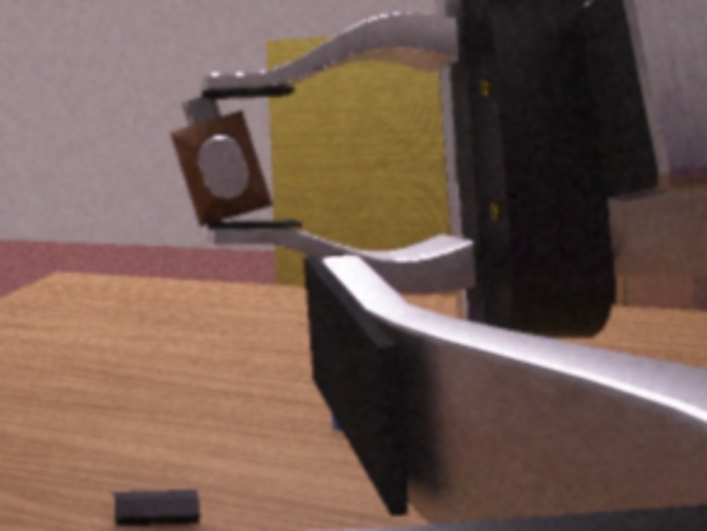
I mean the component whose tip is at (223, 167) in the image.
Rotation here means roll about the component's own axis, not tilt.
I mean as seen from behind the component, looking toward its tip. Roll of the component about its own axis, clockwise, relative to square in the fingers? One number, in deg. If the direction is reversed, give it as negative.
15.1

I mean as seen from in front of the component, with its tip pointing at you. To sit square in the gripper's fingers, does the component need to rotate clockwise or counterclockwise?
clockwise
